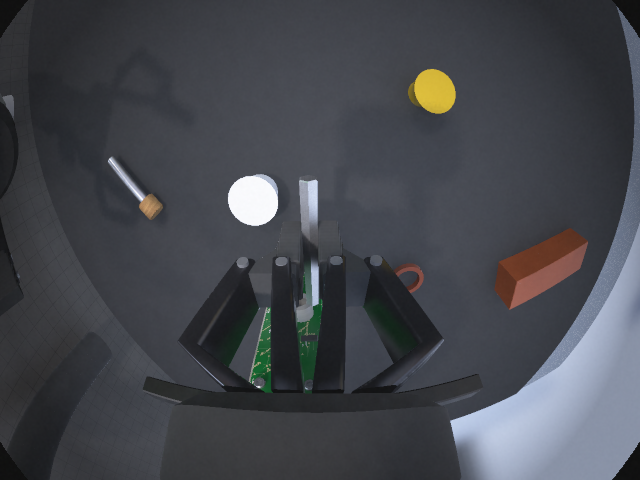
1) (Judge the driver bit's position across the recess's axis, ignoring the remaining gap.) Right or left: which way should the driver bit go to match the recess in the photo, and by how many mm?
Left, 7.7 mm
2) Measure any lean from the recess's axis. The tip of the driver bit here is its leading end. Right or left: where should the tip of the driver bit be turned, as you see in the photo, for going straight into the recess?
right
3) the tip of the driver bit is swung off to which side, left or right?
left
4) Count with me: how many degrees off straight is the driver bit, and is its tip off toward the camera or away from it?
9 degrees, away from the camera.
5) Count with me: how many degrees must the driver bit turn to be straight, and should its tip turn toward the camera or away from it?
9 degrees, toward the camera.
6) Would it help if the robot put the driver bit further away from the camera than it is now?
Yes
